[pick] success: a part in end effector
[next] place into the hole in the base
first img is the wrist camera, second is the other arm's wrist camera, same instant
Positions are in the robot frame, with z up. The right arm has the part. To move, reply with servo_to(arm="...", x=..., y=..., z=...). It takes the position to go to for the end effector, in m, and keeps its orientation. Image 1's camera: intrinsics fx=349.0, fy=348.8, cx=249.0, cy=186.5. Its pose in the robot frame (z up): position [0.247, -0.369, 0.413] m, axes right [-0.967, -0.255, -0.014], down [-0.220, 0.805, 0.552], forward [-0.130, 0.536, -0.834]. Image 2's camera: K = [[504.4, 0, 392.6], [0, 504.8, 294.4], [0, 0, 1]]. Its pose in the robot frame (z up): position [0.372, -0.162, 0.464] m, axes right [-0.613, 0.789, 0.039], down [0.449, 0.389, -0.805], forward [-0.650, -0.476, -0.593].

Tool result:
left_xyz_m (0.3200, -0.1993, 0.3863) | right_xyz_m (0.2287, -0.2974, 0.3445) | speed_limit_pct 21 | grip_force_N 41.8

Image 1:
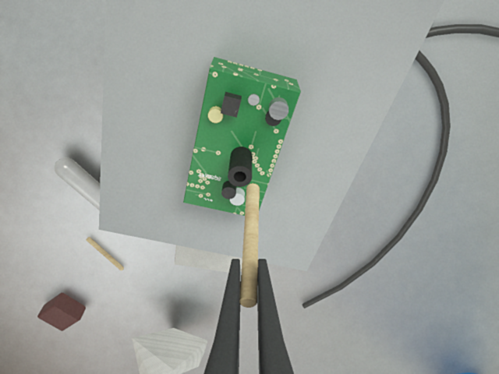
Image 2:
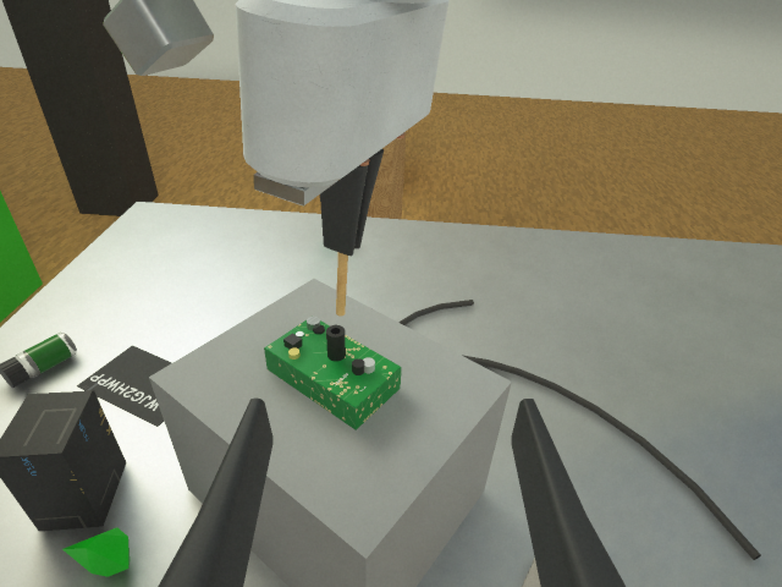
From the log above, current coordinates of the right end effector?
(0.2287, -0.2974, 0.3445)
